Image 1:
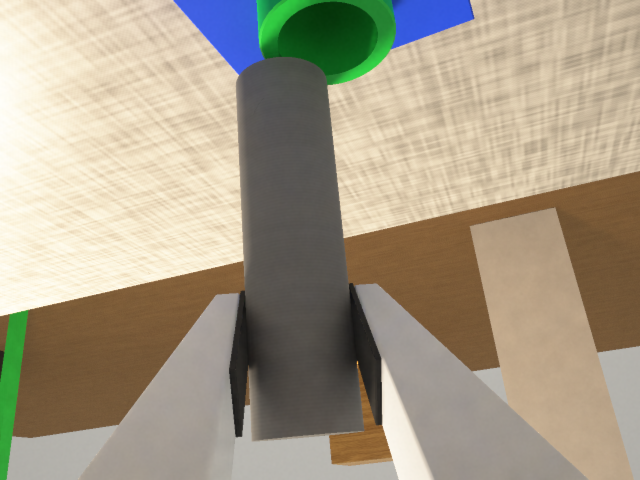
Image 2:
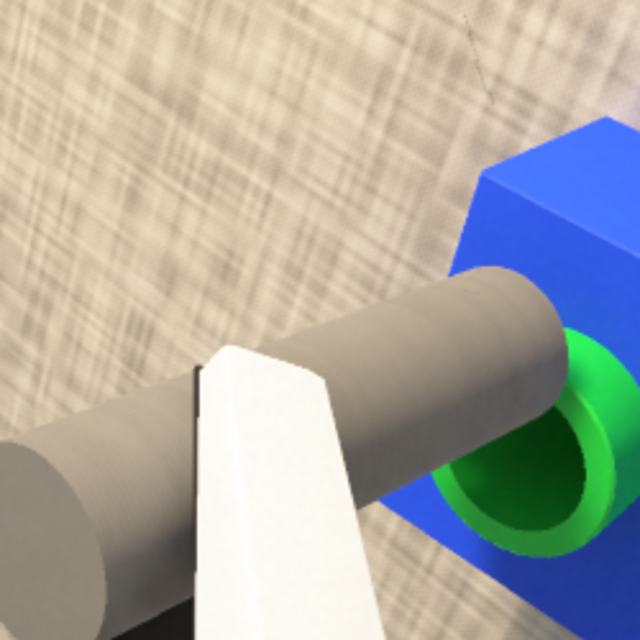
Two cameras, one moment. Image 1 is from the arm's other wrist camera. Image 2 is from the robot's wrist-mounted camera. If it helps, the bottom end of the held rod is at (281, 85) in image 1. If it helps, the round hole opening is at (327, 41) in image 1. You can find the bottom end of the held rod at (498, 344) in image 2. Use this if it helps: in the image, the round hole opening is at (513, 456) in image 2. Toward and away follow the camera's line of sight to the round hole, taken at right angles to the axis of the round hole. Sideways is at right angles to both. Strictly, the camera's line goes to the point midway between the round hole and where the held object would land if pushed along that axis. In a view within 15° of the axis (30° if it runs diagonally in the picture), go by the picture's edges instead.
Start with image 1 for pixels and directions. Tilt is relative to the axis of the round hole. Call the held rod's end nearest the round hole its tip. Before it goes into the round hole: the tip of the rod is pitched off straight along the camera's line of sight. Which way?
Toward the lens
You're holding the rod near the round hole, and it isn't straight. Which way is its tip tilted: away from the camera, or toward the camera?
toward
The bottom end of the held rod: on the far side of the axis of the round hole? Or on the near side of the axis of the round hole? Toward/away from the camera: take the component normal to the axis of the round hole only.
far side
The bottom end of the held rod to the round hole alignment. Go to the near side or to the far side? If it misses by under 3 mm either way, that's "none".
near side
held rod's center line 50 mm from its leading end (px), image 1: (299, 321)
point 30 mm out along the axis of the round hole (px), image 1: (344, 174)
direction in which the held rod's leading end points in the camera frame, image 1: [-0.09, -0.94, 0.33]
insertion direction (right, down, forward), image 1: [-0.09, -0.91, 0.41]
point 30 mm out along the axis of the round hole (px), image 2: (370, 562)
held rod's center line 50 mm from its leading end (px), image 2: (196, 477)
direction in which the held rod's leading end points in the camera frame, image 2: [0.66, -0.20, 0.73]
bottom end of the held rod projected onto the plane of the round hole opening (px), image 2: (502, 342)
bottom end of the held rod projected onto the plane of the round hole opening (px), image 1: (281, 82)
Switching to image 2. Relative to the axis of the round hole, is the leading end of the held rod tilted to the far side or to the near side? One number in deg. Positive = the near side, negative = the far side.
1
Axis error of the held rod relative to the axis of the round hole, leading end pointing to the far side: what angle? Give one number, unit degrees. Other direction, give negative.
-1
